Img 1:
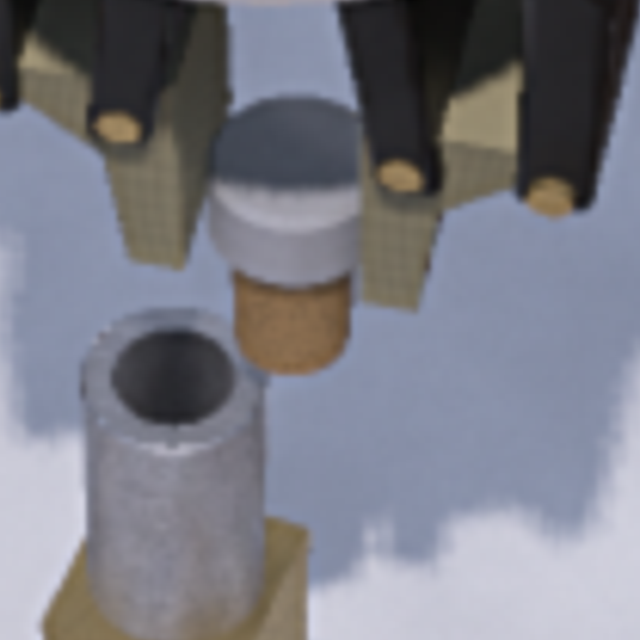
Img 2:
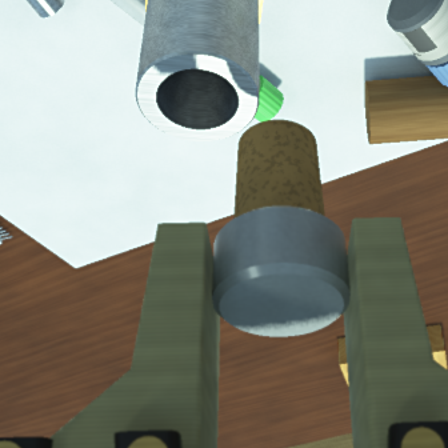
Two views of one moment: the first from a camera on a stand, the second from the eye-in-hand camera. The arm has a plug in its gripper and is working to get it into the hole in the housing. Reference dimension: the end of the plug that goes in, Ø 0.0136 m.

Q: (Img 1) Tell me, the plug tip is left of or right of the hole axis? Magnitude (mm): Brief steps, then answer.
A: Tip at (292, 330), hole at (173, 376)
Gap along the axis ≈ 11.6 mm
Pushed straight in, it lands at (290, 395)
Its miss has a component of 117.1 px right
Scale that way ≈ 8.95 px/mm
Offset = 117.1 / 8.95 = 13.1 mm
Answer: right, 13.1 mm
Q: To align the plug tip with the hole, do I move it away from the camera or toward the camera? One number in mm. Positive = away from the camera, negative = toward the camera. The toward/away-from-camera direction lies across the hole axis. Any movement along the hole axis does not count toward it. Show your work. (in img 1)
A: Img 1: tip at (292, 330), hole at (173, 376)
Img 2: tip at (277, 147), hole at (197, 100)
Let g be the gap along the axis, d the offset away from img 1's camera, and s the offset to the right in img 1
s ≈ 13.1 mm
In img 1 it looks 4.9 mm out along the axis: 0.62 g + 0.79 d - 0.01 s = 4.9
In img 2 it looks 6.2 mm out along the axis: 0.69 g - 0.67 d - 0.27 s = 6.2
Solving: g = 11.5 mm, d = -2.7 mm
Answer: 2.7
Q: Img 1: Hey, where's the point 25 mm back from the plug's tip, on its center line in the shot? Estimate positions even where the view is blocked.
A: (295, 183)
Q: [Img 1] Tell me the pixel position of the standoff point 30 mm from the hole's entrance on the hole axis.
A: (171, 204)
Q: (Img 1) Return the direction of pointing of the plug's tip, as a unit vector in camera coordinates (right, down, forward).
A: [0.07, 0.59, 0.81]
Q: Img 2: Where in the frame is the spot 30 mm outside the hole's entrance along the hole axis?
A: (188, 245)
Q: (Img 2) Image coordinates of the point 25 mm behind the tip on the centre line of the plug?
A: (281, 279)
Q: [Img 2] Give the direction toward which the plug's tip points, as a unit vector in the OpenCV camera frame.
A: [-0.03, -0.81, 0.58]
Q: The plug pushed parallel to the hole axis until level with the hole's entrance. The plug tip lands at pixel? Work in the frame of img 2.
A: (276, 97)
